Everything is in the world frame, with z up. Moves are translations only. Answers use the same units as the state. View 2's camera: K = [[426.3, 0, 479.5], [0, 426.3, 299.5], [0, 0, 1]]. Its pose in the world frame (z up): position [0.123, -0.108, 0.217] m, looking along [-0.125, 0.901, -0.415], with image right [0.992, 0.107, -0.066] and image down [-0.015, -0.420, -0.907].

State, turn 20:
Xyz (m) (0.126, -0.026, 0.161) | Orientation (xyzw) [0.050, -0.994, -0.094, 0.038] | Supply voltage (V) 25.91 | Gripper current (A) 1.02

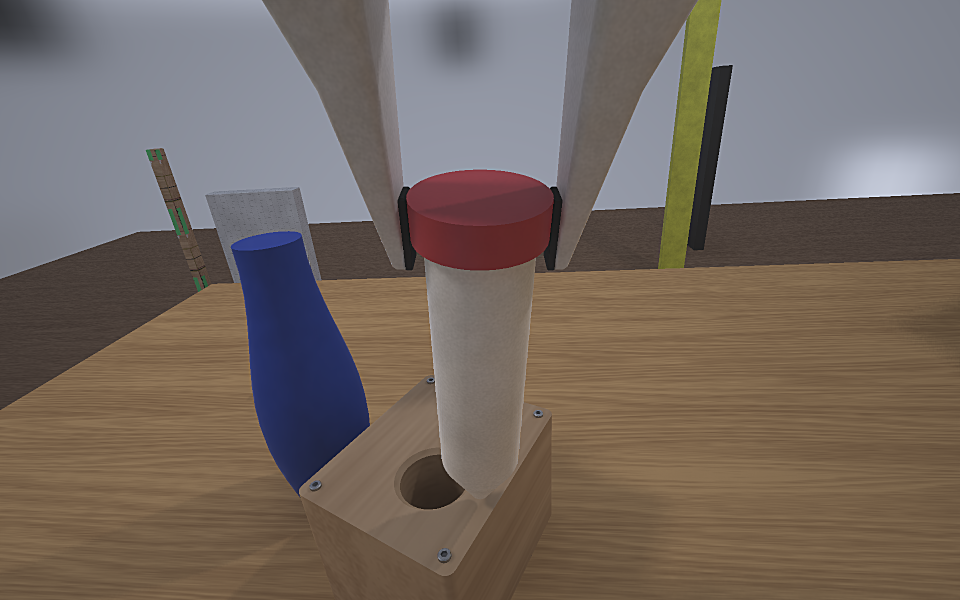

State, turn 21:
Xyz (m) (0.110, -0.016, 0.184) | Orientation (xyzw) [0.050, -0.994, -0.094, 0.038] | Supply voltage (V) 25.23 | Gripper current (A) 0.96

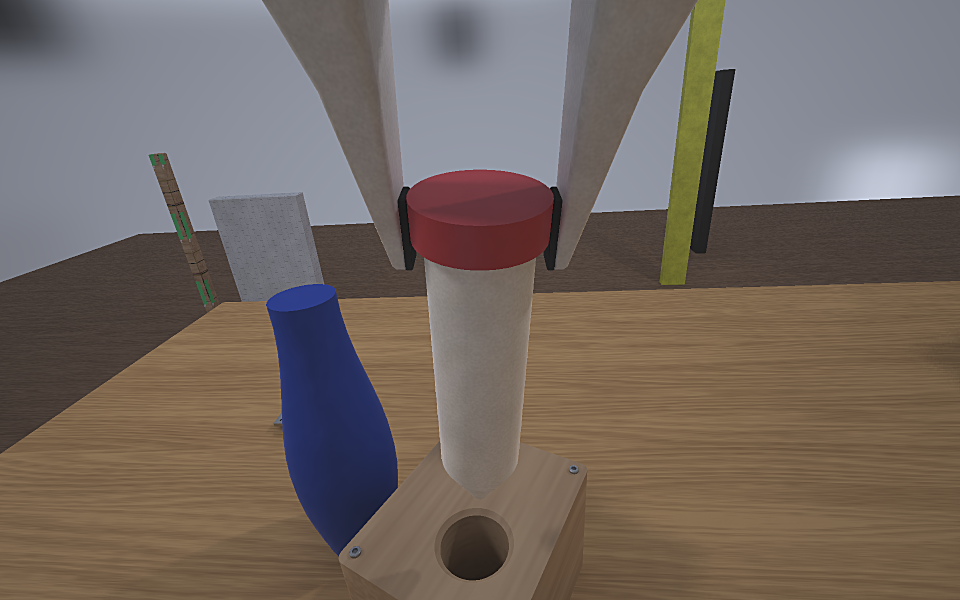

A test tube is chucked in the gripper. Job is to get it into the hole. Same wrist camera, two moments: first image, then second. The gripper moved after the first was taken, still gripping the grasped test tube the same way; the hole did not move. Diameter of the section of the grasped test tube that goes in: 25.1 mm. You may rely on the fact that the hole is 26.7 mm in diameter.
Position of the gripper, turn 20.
(0.126, -0.026, 0.161)

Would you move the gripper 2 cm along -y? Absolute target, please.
(0.110, -0.036, 0.184)

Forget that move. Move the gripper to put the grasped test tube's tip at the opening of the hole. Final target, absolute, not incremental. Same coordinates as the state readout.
(0.106, -0.016, 0.156)
